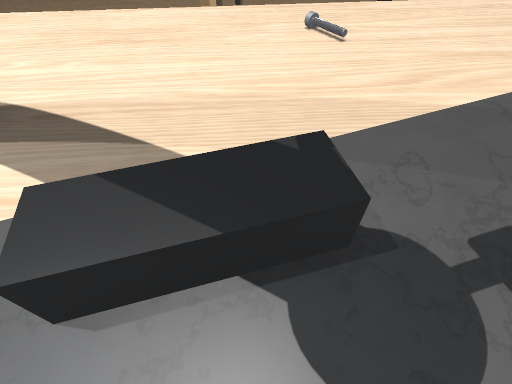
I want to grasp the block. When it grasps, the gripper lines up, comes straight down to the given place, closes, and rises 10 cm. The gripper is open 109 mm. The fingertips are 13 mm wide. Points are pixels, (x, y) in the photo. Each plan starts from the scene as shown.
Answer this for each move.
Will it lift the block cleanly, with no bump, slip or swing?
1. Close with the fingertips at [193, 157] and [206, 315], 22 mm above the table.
Yes.
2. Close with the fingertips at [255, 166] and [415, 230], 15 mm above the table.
No.
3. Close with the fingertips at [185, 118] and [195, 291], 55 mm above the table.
No.
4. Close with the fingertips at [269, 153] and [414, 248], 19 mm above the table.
No.
